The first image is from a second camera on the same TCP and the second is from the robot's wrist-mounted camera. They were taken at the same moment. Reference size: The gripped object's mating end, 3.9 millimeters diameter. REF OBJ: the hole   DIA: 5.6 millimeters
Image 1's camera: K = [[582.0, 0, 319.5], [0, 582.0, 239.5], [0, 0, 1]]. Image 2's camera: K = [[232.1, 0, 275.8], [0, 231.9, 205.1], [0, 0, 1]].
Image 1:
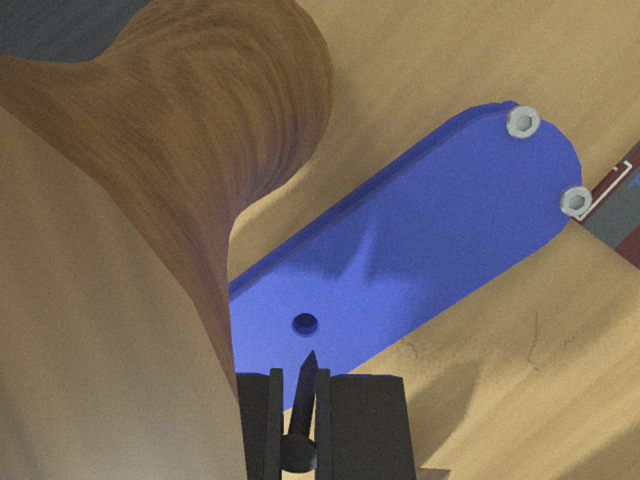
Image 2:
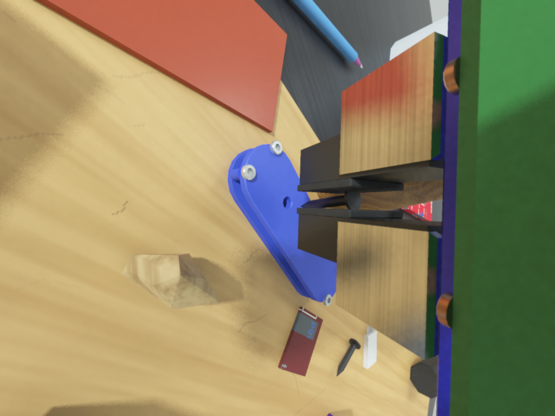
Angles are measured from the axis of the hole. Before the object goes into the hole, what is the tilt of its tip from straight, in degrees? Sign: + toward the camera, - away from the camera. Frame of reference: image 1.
+7°
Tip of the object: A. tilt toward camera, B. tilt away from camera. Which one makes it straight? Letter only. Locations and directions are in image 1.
B
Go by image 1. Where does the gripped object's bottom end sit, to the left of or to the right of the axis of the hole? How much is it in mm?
right, 2 mm
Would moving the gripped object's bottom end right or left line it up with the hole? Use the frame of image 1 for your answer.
left
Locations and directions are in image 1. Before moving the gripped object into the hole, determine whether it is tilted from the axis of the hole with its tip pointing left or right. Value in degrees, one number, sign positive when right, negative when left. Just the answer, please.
4
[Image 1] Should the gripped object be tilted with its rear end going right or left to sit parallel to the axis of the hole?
right
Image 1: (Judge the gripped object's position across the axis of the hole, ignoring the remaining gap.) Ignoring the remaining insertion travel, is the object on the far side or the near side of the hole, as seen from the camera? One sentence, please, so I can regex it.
It is on the far side.
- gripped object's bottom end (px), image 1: (313, 351)
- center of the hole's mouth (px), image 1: (305, 324)
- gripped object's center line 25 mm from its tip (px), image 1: (296, 445)
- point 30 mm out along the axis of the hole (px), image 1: (298, 413)
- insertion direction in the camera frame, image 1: [0.02, -0.38, 0.92]
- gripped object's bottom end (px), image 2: (301, 206)
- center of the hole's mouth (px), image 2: (287, 202)
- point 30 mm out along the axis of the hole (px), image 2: (345, 200)
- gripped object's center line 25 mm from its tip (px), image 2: (348, 199)
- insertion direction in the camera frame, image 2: [-0.69, 0.02, 0.72]
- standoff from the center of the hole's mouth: 9 mm
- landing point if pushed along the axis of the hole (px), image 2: (286, 206)
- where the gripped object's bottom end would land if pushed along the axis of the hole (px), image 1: (314, 328)
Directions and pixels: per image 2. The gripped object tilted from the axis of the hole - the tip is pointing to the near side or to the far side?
far side
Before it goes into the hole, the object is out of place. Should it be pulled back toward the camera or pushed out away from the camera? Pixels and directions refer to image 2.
Pushed out
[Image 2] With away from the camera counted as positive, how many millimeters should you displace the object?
1 mm
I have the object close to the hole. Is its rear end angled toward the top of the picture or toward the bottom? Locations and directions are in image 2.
Top
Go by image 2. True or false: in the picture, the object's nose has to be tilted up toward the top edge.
True
